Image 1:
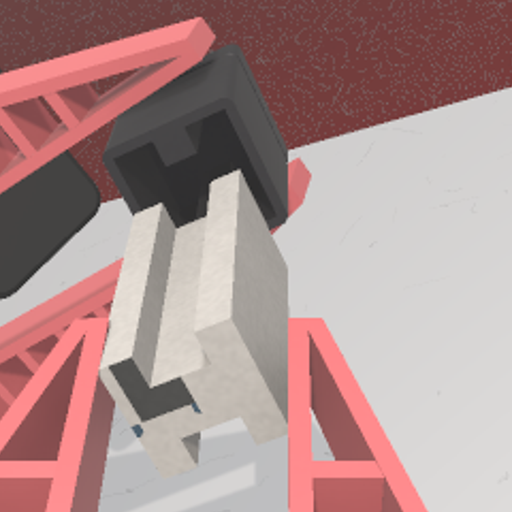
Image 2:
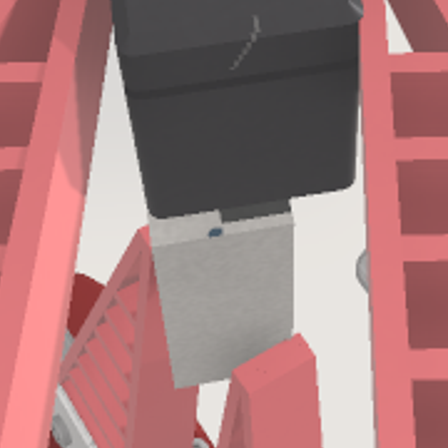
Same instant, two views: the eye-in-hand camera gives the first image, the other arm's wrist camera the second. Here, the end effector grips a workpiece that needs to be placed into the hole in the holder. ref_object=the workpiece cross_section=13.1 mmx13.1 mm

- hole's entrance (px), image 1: [196, 188]
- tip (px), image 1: [211, 241]
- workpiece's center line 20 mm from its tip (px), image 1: [203, 328]
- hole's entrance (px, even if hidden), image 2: [239, 116]
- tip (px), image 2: [213, 173]
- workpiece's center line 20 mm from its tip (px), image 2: [221, 270]
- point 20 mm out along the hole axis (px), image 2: [247, 227]
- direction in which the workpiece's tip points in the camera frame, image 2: [0.02, -0.63, -0.78]
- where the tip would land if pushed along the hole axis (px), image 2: [205, 107]
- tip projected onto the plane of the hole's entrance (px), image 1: [216, 202]
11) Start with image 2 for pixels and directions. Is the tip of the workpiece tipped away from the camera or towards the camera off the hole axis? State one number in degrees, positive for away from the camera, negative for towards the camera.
0
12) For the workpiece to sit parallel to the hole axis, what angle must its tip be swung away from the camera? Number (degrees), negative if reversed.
0
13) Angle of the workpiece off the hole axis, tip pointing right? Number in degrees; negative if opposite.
1
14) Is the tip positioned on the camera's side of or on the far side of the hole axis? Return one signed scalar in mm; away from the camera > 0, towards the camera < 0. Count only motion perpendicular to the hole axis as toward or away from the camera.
1.3
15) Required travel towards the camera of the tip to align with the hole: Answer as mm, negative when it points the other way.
1.3
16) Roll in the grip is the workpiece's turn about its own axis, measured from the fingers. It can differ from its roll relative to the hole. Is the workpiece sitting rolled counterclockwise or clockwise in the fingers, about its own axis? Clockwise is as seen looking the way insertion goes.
counterclockwise
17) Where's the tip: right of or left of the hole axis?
left
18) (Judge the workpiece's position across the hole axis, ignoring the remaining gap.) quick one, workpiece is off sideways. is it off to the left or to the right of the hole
to the left
